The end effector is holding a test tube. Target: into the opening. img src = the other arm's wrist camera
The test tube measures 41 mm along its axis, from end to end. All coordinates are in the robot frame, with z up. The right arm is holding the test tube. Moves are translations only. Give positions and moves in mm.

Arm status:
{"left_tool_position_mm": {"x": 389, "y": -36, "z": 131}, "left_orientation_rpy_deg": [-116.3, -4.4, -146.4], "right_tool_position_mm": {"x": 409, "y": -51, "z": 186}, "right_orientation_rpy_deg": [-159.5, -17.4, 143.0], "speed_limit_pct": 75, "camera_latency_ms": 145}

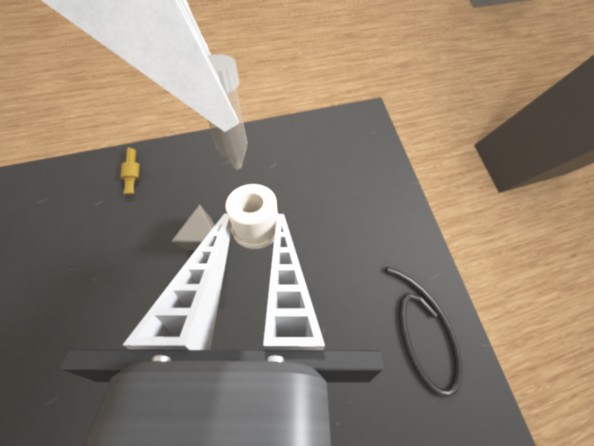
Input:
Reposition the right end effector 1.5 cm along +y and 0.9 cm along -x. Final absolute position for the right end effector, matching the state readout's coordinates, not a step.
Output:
{"x": 400, "y": -36, "z": 186}
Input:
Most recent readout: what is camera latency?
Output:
145 ms
